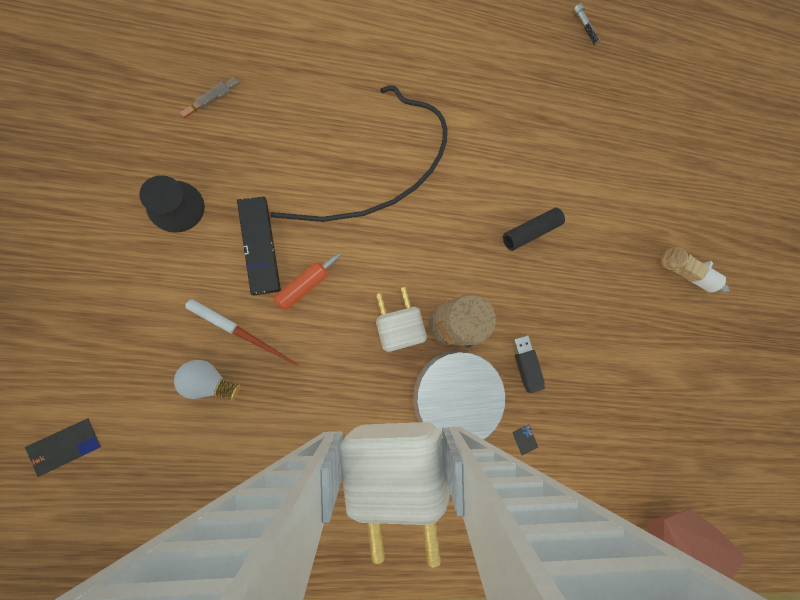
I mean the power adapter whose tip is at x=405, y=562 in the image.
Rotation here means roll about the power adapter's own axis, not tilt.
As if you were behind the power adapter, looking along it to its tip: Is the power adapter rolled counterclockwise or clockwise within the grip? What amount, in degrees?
Clockwise, 17.5°
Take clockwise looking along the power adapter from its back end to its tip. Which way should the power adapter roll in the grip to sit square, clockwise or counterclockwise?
Counterclockwise
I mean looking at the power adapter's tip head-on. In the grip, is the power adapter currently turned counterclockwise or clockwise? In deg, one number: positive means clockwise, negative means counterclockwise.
-17.5
